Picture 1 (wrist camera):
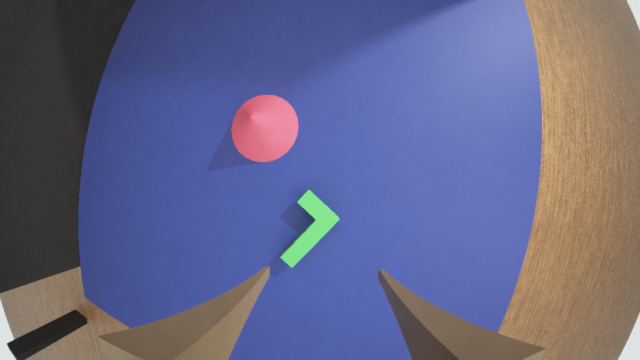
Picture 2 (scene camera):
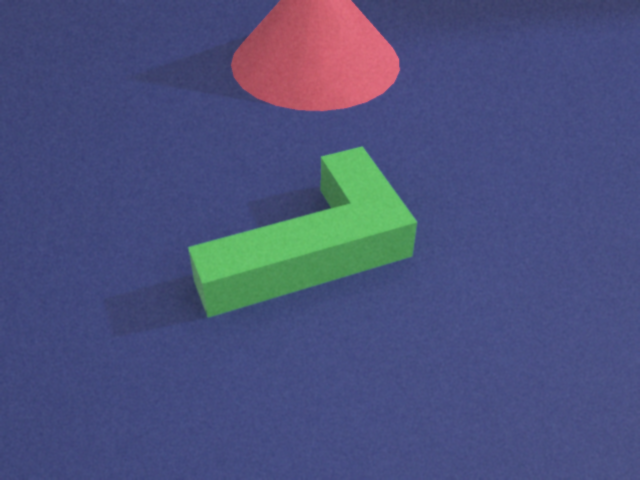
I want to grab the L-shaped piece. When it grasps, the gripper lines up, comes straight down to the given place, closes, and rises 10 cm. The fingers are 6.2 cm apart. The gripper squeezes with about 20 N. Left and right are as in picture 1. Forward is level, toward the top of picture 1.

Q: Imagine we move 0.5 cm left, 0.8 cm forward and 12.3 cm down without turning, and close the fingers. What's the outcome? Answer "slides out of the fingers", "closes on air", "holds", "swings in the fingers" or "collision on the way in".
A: holds

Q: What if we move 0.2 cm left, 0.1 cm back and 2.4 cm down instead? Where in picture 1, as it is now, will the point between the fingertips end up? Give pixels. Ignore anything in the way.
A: (320, 261)

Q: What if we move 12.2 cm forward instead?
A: (323, 60)

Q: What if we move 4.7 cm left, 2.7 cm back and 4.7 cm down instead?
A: (264, 281)

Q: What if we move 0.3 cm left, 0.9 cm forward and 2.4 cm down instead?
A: (319, 247)
